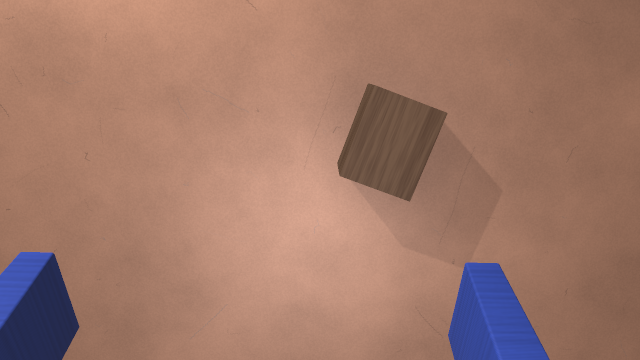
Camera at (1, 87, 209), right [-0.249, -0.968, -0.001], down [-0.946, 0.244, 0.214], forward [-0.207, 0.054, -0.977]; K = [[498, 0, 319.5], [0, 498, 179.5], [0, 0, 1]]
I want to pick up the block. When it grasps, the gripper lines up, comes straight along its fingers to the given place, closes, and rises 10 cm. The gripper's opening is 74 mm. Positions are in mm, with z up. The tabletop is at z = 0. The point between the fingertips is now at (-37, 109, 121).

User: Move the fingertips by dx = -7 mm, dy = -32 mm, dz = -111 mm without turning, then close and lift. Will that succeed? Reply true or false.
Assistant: true

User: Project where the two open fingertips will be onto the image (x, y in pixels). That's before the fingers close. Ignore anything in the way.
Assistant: (283, 171) and (464, 175)

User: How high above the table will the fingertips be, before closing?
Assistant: 10 mm
